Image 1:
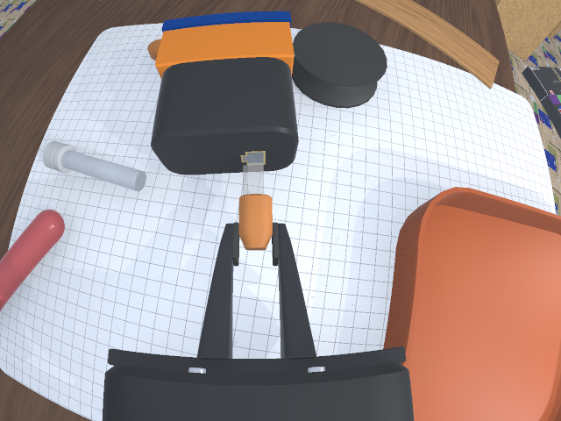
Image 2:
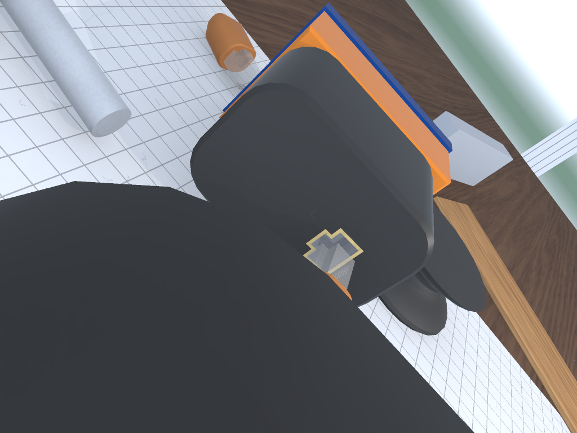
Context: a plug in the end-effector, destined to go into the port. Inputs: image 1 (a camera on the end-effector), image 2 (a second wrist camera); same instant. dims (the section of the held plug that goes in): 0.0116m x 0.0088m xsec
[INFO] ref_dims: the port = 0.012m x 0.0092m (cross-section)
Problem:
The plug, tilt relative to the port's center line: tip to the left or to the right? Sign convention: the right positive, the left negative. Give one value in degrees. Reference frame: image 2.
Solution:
3
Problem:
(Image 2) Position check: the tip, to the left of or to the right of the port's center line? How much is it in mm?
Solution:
0 mm
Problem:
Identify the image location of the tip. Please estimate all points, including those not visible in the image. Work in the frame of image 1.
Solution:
x=255, y=167
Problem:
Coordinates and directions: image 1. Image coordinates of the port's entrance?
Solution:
x=255, y=158
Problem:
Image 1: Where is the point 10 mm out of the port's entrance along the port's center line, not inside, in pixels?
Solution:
x=256, y=178
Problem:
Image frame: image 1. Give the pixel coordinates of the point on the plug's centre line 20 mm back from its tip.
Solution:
x=255, y=210
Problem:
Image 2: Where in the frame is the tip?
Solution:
x=329, y=262
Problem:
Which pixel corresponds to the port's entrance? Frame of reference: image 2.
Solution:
x=332, y=253
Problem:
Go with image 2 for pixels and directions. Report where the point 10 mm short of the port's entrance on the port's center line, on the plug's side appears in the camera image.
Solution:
x=326, y=275
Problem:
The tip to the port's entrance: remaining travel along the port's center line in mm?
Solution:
4 mm
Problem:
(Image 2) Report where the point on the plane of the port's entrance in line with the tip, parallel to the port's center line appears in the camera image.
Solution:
x=332, y=253
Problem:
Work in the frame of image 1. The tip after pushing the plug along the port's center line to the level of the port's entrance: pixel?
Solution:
x=255, y=158
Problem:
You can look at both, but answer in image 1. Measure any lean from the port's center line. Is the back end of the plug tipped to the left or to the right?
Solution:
left
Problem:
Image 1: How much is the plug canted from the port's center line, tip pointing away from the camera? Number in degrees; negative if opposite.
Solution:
-2
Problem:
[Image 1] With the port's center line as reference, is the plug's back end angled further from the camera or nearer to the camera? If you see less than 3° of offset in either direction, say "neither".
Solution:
neither
